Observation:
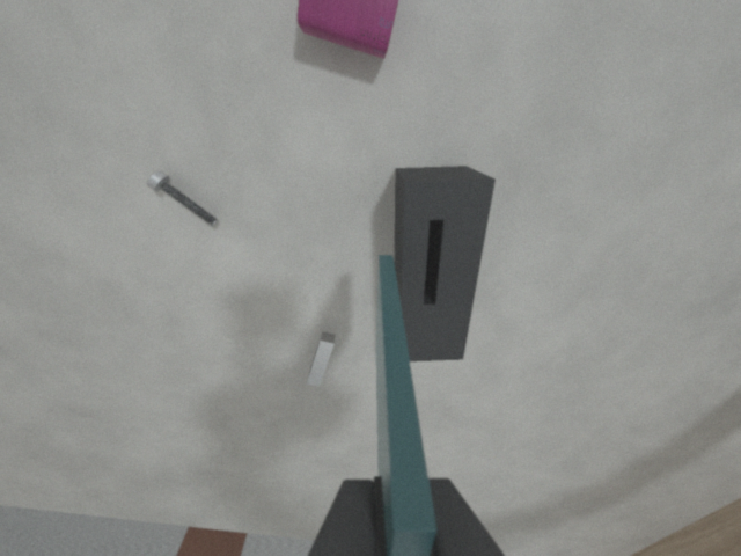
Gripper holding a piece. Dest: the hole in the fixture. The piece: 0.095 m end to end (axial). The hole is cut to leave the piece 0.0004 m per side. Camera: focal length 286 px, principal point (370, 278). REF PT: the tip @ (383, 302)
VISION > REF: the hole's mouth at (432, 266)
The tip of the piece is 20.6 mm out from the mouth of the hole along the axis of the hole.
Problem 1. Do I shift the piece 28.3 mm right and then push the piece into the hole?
No. Roll the piece 2.7° counterclockwise, as seen from its rear end. Then make that move, and slide it straight in.
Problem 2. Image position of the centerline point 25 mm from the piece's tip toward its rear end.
(385, 337)
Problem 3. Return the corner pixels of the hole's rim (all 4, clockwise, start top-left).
(429, 220), (444, 220), (435, 305), (423, 305)
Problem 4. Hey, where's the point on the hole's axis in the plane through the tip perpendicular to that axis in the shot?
(442, 286)
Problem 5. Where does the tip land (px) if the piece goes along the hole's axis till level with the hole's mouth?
(380, 280)
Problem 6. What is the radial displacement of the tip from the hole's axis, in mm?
28.3
